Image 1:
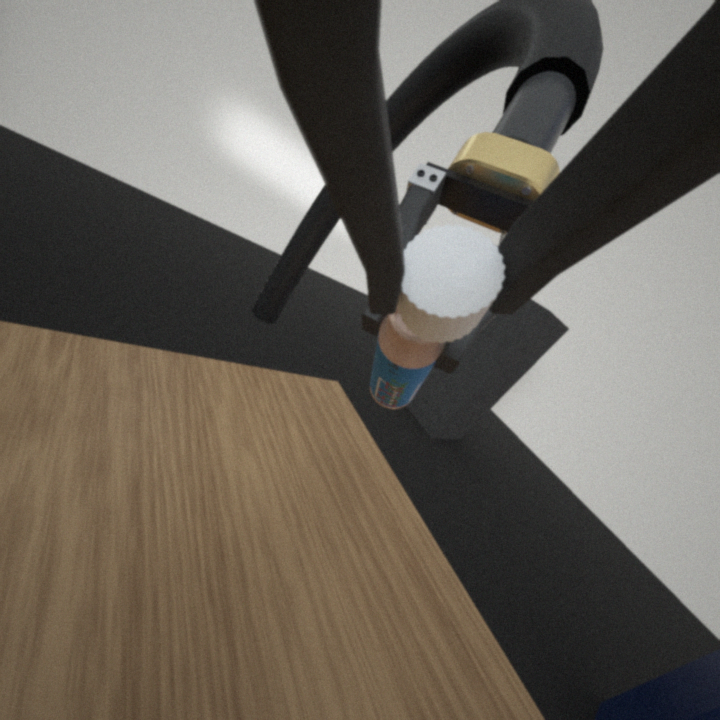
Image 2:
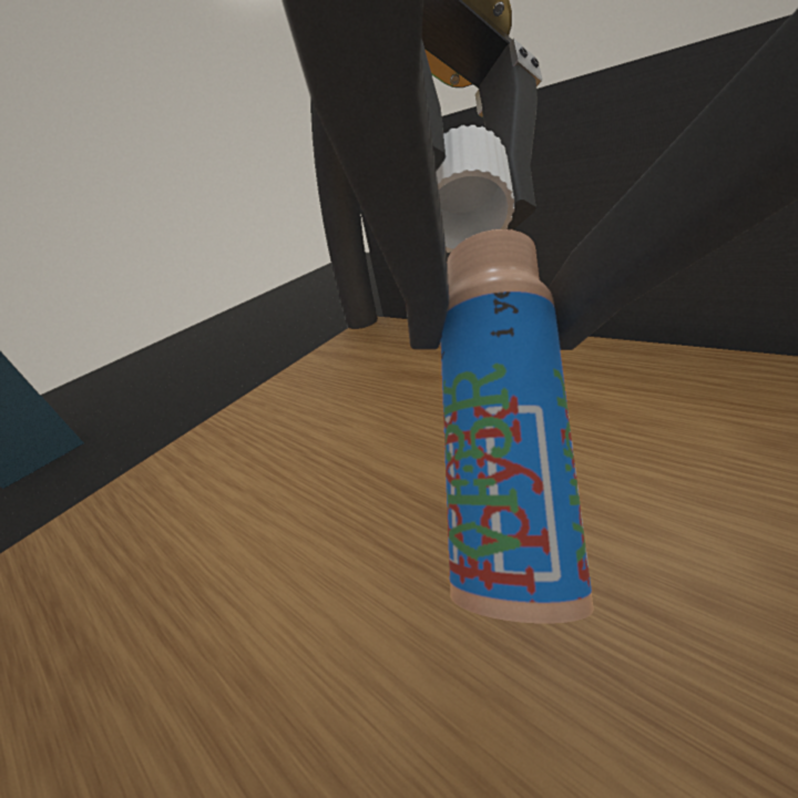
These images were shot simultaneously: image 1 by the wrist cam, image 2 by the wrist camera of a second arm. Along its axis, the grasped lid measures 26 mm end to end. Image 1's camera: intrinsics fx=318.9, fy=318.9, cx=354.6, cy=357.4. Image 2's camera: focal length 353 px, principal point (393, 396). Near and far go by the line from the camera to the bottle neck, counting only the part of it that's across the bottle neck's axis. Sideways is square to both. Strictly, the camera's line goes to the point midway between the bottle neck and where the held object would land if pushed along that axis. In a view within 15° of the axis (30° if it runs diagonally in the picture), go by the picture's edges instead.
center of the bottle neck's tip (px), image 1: (419, 315)
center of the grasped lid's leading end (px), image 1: (439, 302)
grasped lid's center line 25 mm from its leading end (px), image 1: (449, 270)
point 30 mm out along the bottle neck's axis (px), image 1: (435, 274)
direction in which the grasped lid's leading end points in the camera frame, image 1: [0.13, 0.26, 0.96]
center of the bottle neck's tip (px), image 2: (489, 258)
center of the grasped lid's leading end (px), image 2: (465, 216)
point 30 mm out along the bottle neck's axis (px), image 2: (483, 186)
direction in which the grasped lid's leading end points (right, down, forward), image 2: [-0.05, 0.89, -0.45]
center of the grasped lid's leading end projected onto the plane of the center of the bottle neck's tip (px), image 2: (468, 265)
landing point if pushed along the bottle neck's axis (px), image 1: (428, 327)

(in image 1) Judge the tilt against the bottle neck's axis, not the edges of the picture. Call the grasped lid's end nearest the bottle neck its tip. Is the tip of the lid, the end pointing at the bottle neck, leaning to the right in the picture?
Yes

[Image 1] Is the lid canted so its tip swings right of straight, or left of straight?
Right

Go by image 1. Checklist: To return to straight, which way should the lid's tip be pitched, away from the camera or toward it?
The tip should be pitched 11° toward the camera.

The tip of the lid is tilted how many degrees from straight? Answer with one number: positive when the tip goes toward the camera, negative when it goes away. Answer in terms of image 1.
-11°

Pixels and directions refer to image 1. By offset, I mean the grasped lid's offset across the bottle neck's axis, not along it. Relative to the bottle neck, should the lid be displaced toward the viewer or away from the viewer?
Away from the viewer

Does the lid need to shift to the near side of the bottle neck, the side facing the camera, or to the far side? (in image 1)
far

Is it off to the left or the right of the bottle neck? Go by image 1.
right

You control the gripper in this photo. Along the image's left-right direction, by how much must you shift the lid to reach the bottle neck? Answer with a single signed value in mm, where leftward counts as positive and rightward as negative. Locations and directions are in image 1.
+5.8 mm
